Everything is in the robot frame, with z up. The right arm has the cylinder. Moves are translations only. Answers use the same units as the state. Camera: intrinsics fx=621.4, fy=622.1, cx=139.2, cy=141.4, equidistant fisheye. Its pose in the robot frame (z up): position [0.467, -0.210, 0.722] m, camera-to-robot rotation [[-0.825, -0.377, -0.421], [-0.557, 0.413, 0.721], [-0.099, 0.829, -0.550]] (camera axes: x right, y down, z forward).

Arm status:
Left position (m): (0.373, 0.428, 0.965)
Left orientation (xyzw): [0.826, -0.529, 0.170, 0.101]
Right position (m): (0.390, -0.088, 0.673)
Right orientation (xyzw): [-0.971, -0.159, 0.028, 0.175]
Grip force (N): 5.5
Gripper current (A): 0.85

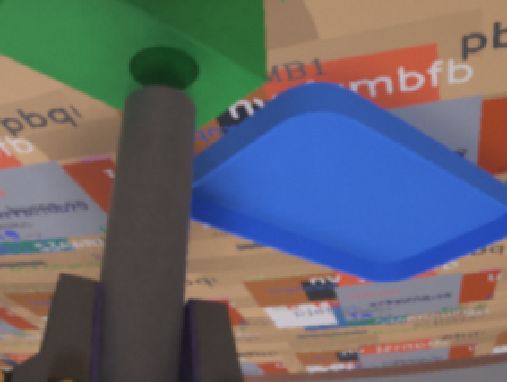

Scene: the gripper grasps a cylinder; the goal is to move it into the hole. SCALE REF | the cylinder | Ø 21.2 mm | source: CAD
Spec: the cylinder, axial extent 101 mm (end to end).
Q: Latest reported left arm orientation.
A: [0.826, -0.529, 0.170, 0.101]
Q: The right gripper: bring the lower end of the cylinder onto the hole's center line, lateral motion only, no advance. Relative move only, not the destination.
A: (0.000, 0.000, 0.000)
